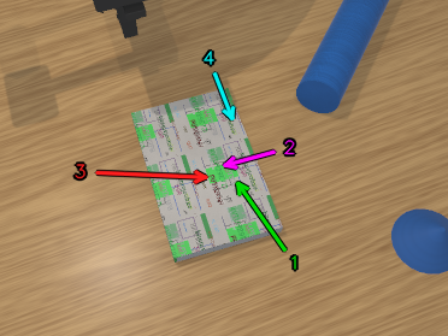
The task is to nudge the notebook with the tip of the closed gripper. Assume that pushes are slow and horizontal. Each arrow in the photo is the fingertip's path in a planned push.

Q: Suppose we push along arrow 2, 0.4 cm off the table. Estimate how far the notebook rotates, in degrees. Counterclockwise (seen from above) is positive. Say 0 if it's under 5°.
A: 0
